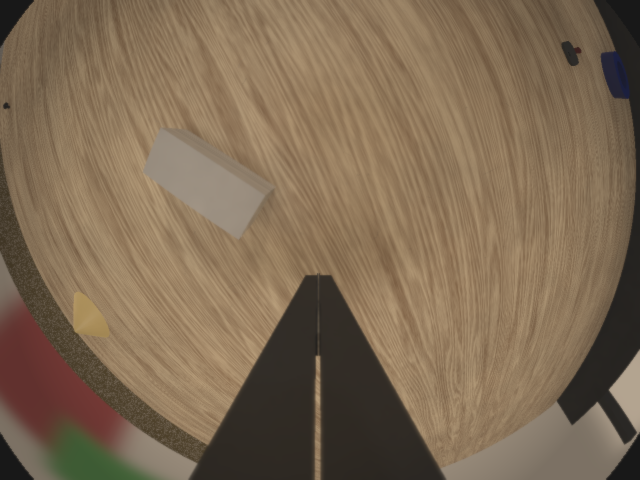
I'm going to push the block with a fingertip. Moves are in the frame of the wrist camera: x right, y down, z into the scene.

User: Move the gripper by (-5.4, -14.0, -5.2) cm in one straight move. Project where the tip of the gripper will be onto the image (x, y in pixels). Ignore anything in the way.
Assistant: (210, 6)

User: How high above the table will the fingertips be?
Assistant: 0.9 cm

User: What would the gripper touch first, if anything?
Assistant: The block
